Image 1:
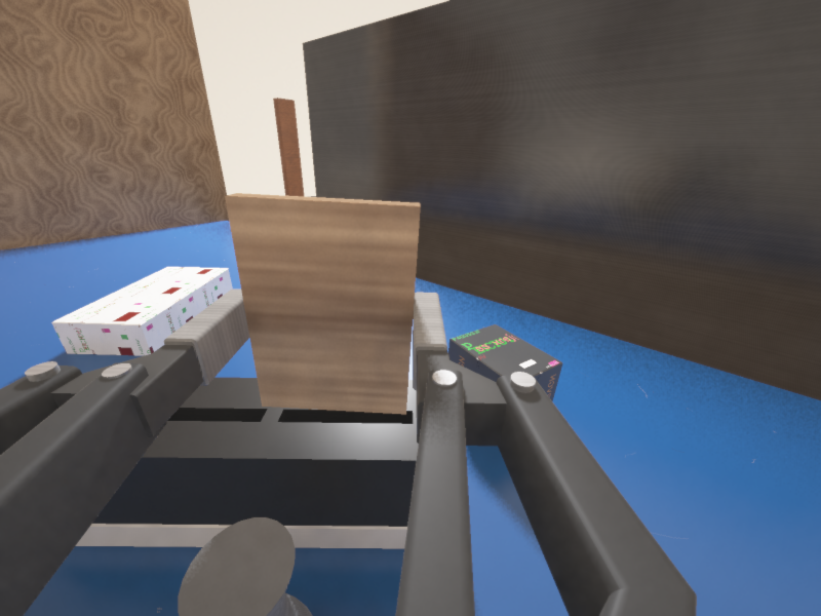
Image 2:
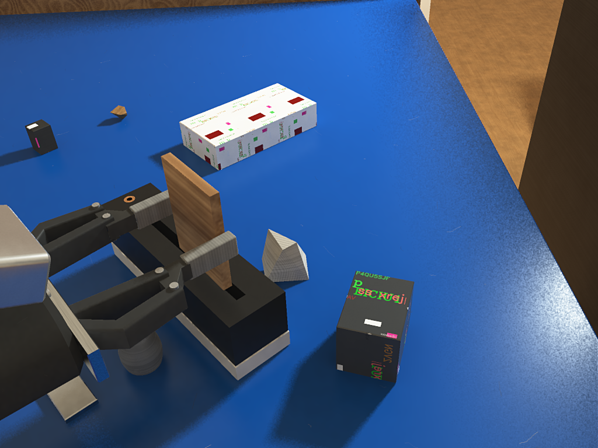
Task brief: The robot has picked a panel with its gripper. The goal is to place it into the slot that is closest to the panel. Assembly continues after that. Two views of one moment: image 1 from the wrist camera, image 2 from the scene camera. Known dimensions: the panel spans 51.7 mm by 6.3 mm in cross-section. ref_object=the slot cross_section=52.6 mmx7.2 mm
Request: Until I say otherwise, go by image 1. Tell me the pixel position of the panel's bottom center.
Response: x=336, y=404
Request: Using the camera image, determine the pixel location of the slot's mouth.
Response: x=346, y=416
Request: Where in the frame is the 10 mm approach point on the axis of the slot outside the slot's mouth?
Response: x=345, y=396
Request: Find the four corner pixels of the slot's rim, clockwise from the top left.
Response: x=283, y=409, x=412, y=410, x=413, y=423, x=277, y=422
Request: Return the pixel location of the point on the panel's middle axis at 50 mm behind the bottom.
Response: x=329, y=276
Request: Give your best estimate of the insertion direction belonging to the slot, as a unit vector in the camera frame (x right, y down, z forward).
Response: [-0.02, 0.91, 0.42]
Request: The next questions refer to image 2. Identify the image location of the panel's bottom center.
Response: x=204, y=265
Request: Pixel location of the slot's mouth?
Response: x=217, y=276
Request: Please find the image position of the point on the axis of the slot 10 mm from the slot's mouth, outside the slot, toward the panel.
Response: x=215, y=265
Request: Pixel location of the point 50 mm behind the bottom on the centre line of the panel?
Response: x=194, y=204
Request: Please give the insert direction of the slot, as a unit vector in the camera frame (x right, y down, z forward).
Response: [0.04, 0.78, 0.63]
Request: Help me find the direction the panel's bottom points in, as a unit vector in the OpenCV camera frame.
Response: [0.02, 0.76, 0.65]
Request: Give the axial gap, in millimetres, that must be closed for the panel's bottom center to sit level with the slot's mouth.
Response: 11.4 mm
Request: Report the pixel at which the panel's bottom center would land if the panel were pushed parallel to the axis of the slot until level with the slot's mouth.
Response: x=207, y=278
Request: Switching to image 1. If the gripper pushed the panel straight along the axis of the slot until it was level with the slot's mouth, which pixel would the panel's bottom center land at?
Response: x=338, y=427
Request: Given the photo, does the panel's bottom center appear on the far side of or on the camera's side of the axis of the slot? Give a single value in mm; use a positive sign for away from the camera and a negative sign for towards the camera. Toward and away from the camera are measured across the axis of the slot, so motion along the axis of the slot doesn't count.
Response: -5.3
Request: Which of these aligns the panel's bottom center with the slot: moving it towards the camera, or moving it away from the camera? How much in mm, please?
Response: away, 5.3 mm
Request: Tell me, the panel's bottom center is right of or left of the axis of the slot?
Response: left
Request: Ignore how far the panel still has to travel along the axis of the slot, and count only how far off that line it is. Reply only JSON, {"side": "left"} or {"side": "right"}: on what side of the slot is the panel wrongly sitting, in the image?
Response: {"side": "left"}
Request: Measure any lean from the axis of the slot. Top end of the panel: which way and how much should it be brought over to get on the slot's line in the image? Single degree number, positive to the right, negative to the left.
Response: -1.5°
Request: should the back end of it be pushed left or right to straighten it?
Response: left
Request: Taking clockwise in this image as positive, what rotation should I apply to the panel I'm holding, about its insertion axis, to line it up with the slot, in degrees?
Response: -1.6°
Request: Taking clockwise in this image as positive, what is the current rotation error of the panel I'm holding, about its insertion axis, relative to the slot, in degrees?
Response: +1.6°
